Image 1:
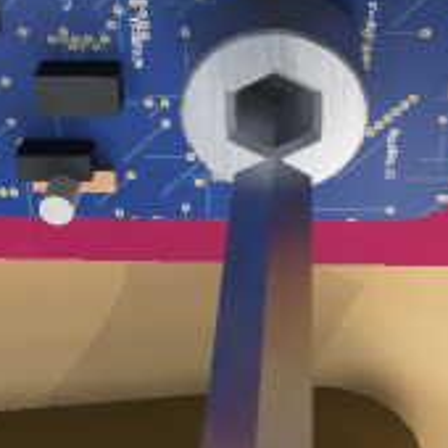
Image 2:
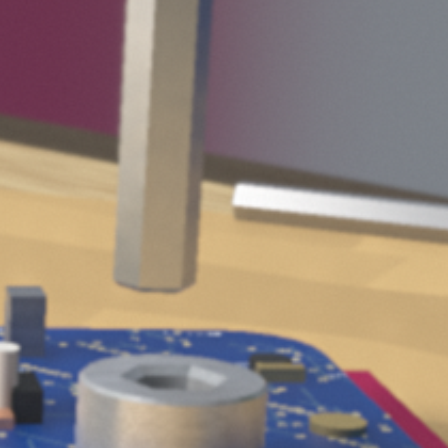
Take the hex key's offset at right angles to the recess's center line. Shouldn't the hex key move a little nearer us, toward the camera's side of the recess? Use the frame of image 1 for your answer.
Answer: Yes
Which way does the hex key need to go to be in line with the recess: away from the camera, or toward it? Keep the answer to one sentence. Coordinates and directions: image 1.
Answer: It needs to go toward the camera.
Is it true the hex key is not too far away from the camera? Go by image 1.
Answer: No
